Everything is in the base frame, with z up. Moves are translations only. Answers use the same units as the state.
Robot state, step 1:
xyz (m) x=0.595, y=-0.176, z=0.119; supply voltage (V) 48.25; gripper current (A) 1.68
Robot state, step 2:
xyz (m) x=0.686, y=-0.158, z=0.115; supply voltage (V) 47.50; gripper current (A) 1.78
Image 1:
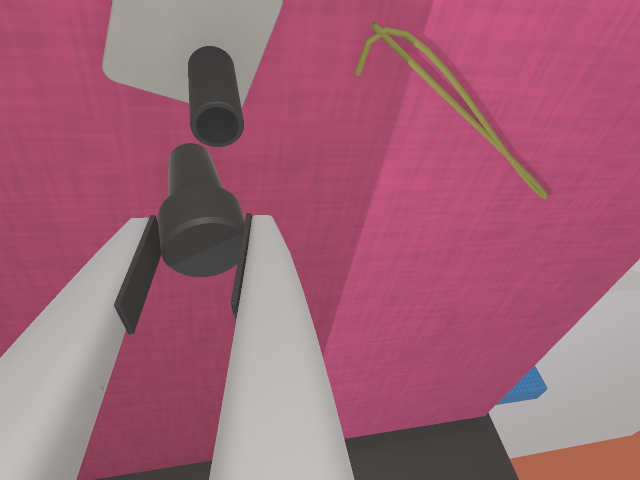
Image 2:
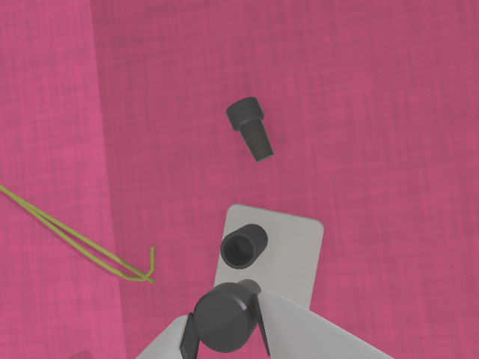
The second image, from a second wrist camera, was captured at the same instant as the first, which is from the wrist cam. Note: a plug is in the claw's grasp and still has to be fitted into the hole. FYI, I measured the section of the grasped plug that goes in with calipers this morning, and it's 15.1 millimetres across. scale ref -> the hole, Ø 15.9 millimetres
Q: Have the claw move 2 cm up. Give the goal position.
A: x=0.686, y=-0.158, z=0.135
